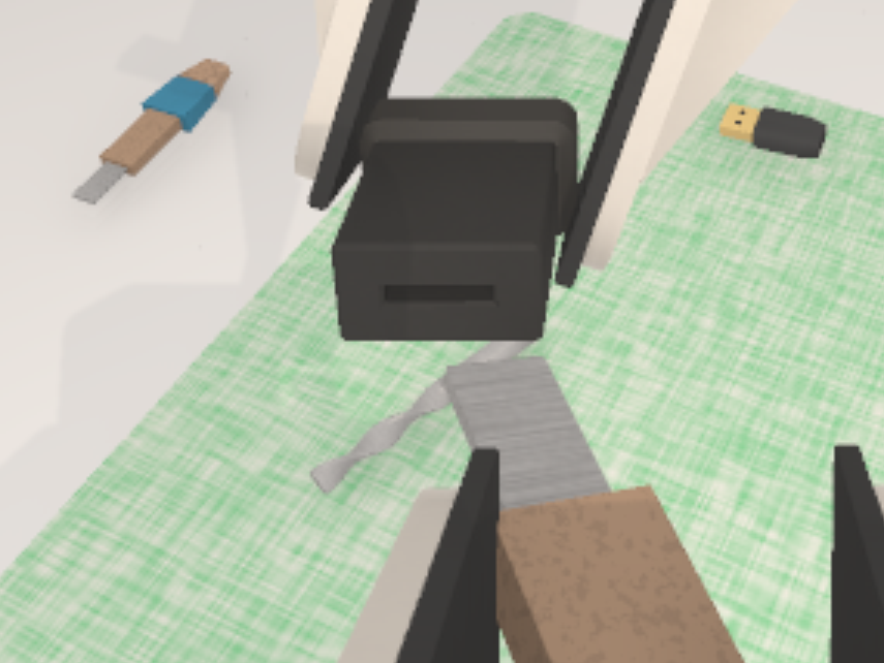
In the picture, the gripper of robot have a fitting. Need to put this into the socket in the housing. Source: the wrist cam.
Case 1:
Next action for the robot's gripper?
Tilt the fitting's back end 26.2° to the left and 3.6° toward the viewer, pivoting on its tip. Roll it 15.2° anticlockwise, as seen from its back end. Shift the fitting 5.5 mm to the left and 3.4 mm toward the viewer. Then push it straight in.
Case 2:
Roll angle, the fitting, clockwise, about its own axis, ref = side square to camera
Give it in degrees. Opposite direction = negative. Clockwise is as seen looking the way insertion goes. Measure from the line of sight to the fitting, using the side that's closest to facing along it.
30.0
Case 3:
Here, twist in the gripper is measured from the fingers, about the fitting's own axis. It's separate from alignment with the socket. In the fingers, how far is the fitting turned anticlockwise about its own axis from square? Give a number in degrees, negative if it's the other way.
-17.4
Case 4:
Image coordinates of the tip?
(493, 366)
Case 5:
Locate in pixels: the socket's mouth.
(438, 295)
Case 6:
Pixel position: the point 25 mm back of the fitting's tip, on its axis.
(613, 629)
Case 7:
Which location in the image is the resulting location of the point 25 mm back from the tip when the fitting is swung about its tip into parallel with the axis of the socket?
(445, 620)
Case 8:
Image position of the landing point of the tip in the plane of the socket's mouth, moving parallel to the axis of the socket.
(498, 342)
